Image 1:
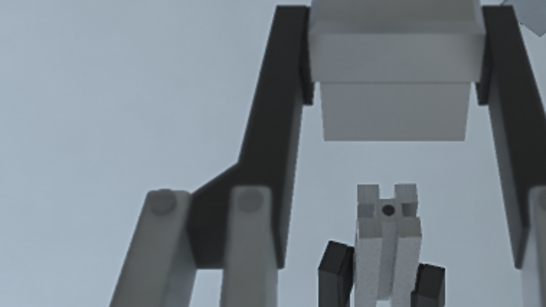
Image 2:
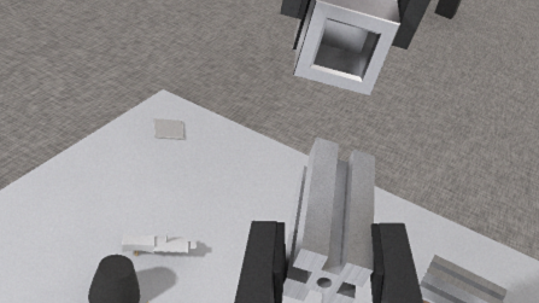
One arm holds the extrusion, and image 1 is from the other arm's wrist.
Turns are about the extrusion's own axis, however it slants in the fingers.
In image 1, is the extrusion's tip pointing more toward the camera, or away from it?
Toward

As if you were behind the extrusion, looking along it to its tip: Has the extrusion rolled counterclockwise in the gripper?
No

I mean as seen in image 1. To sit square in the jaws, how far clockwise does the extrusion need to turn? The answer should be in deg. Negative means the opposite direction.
19

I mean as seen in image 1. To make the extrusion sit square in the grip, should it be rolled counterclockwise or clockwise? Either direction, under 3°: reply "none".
Clockwise
